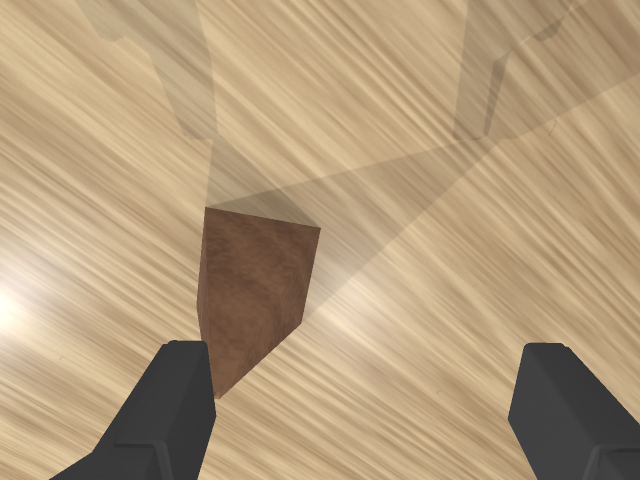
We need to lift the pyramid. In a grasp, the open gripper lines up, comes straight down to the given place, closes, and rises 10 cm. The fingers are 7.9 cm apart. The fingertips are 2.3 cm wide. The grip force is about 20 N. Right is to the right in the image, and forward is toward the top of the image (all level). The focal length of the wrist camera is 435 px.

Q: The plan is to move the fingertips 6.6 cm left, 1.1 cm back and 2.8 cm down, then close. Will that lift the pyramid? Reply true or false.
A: true

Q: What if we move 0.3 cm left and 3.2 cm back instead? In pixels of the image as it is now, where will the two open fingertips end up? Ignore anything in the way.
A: [213, 467] and [485, 470]

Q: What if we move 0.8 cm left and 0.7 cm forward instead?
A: [179, 358] and [488, 360]

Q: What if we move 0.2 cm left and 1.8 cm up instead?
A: [183, 435] and [536, 439]

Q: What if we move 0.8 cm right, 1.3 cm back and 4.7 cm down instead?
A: [266, 322] and [478, 323]

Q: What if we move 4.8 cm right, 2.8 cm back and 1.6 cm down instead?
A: [381, 415] and [630, 418]
